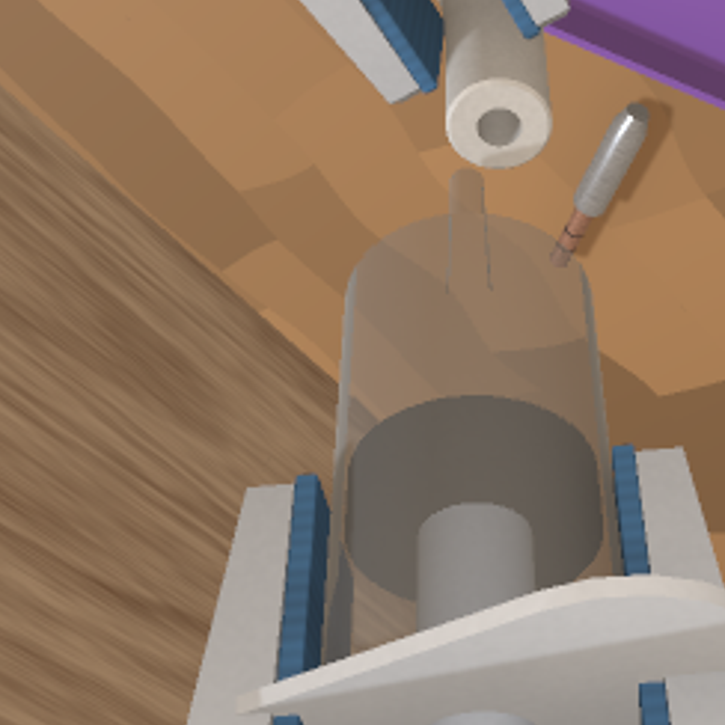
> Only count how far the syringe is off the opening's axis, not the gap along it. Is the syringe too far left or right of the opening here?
left
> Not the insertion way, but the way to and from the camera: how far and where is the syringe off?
5.5 mm too far from the camera
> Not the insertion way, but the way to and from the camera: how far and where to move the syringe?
5.5 mm closer to the camera
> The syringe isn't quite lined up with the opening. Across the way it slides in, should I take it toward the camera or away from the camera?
toward
